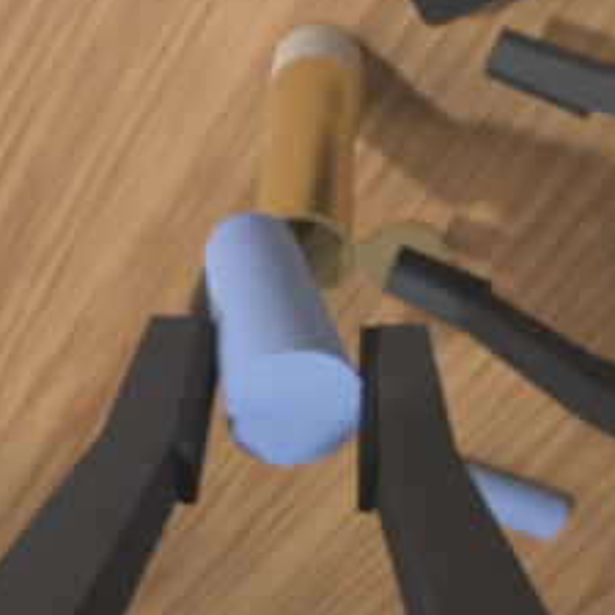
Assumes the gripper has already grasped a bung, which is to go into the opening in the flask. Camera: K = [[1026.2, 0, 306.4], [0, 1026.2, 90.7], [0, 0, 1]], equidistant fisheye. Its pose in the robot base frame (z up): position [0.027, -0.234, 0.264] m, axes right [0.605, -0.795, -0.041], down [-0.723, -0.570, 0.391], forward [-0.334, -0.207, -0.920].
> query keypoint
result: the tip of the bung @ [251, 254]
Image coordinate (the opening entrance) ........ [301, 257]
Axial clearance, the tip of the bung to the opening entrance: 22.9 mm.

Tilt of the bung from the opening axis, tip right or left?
Left

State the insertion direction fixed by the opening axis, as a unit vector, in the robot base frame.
[0.00, 0.00, -1.00]

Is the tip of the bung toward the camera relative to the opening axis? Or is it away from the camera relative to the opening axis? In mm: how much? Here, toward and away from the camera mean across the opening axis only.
Toward, 13.9 mm

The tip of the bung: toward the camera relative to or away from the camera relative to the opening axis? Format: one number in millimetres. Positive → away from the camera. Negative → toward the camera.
-13.9

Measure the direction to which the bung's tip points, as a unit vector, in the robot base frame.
[-0.21, 0.10, -0.97]

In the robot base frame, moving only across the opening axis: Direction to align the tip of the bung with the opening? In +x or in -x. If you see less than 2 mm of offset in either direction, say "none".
-x

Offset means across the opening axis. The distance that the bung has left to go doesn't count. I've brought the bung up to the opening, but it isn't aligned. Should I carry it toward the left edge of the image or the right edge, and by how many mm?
The right edge, 8.7 mm

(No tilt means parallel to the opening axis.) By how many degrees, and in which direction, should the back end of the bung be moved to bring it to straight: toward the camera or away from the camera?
7°, away from the camera

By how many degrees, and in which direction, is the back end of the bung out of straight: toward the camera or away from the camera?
7°, toward the camera
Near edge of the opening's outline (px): [306, 218]
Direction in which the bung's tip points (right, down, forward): [-0.17, -0.29, 0.94]
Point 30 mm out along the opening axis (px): [293, 355]
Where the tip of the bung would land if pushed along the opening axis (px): [262, 187]
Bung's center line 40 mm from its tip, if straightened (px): [224, 417]
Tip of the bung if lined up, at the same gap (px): [295, 329]
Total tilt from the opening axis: 14 degrees
